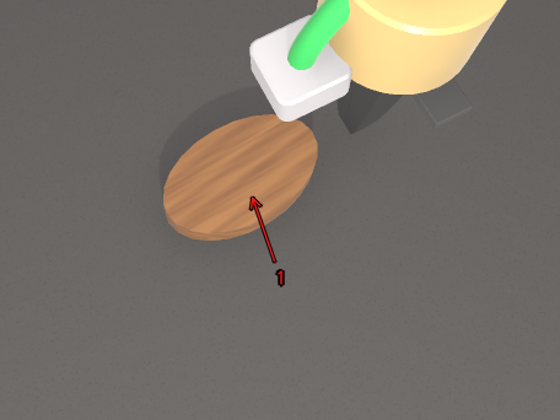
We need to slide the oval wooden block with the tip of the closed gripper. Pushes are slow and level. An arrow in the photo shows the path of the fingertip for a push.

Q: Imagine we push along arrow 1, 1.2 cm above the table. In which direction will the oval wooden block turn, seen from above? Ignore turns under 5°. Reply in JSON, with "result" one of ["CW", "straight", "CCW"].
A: {"result": "straight"}

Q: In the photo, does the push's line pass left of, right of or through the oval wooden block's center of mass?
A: Through it

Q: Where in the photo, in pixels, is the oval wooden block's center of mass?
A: [240, 176]

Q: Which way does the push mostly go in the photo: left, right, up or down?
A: up

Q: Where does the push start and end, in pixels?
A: From [274, 261] to [252, 198]
